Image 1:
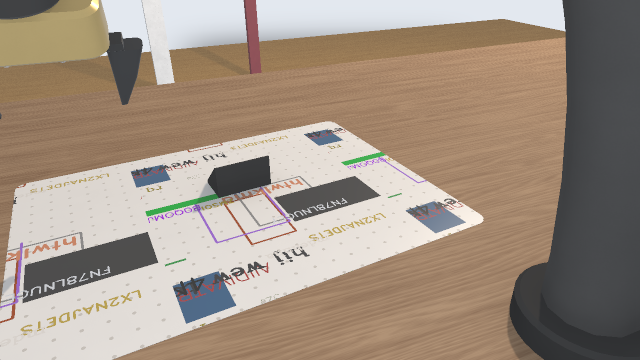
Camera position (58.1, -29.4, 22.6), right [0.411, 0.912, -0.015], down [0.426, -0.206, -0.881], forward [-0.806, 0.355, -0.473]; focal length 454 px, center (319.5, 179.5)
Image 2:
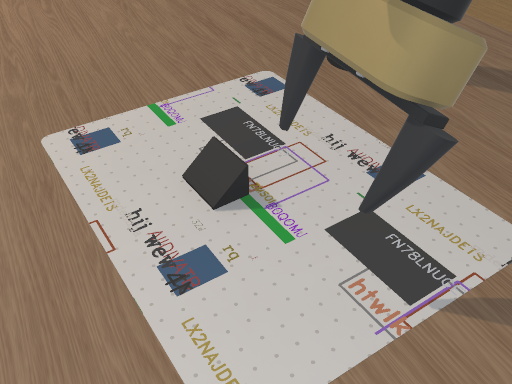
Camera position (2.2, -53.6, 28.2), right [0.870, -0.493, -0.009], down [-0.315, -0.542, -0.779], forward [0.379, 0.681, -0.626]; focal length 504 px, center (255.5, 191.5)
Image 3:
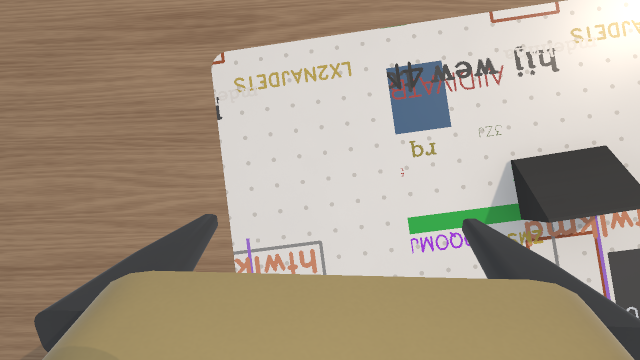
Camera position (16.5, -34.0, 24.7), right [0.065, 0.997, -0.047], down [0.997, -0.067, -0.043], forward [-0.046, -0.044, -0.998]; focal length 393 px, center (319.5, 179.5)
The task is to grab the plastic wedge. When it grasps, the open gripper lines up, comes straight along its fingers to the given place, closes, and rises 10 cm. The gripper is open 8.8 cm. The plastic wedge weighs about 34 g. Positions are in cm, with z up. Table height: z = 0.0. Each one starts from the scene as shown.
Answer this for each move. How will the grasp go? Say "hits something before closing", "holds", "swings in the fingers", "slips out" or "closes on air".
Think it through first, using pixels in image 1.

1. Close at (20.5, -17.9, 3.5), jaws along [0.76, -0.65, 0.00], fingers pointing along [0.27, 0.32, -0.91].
Open fingertips: (252, 185) and (286, 145)
Their height above the table: 3.5 cm
Way in: clear.
Between the pads: nothing. They close 0.8 cm to the side of it.
Answer: closes on air

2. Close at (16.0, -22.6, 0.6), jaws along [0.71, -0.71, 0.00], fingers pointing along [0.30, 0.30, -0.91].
Open fingertips: (190, 201) and (237, 162)
Their height above the table: 0.6 cm
Way in: clear.
The fingers overlap it by 0.8 cm from their tips.
They meet a corner or a slope.
That's too steep for friction to hold.
Answer: slips out
